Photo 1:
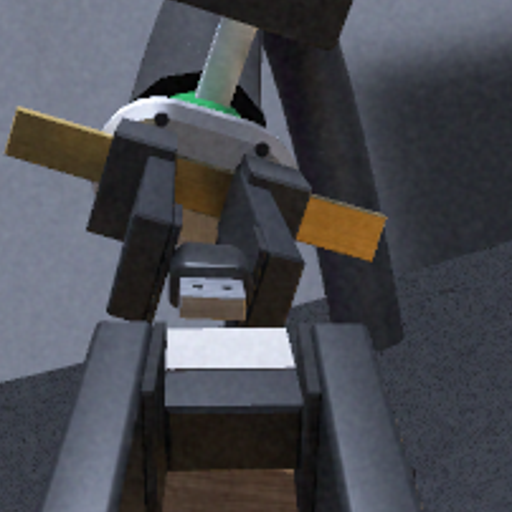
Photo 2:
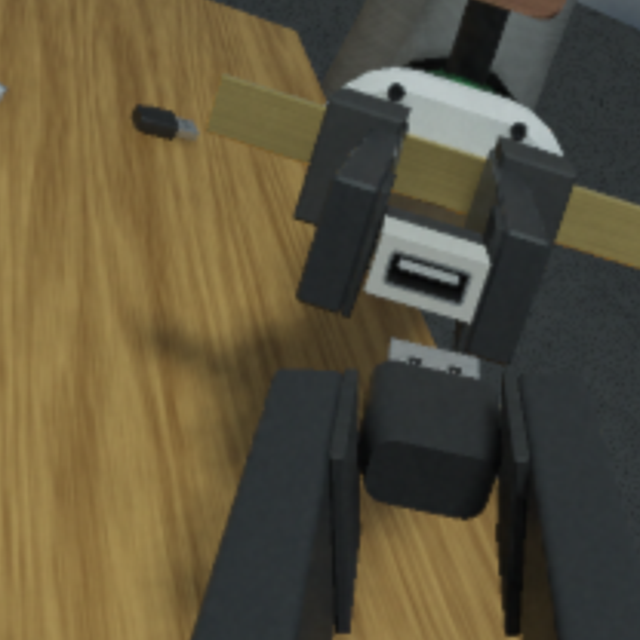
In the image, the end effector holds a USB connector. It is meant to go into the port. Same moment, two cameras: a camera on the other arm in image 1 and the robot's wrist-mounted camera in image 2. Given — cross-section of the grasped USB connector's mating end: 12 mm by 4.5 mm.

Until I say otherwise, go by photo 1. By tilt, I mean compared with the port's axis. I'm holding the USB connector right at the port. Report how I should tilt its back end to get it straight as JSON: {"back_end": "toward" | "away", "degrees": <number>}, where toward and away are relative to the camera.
{"back_end": "toward", "degrees": 6}
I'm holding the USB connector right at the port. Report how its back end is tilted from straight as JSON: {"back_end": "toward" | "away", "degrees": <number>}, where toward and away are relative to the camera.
{"back_end": "away", "degrees": 6}
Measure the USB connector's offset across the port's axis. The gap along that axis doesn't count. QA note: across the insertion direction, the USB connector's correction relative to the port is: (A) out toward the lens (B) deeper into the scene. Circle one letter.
A
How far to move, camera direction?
4.1 mm toward the camera.
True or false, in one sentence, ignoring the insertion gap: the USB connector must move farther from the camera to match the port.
False, it must not move farther from the camera.
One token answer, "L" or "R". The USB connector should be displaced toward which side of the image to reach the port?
R
